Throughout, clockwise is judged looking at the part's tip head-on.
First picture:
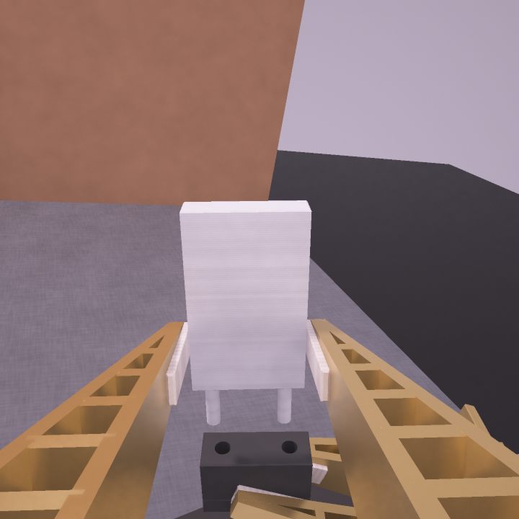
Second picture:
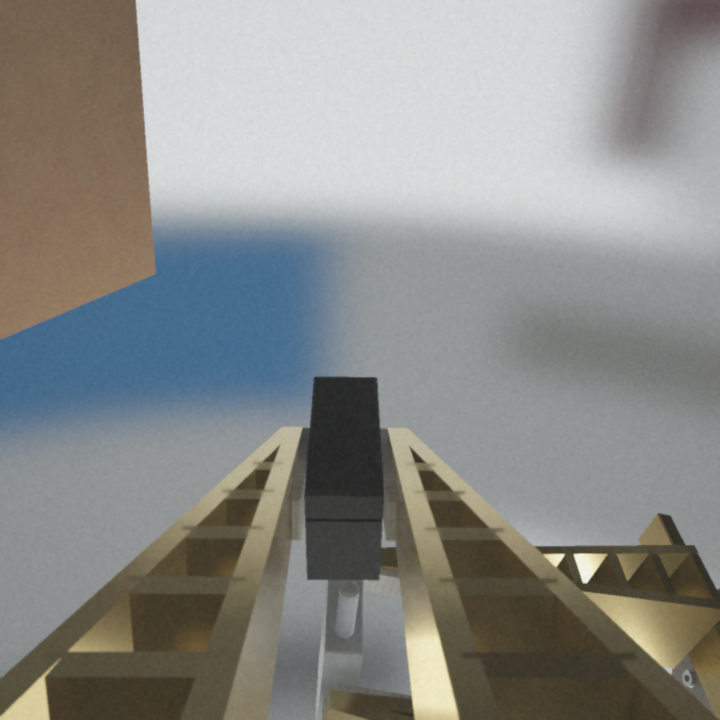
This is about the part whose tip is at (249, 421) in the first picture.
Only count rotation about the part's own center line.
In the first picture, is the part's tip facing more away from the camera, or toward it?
Away

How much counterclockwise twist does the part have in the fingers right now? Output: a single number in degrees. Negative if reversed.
0
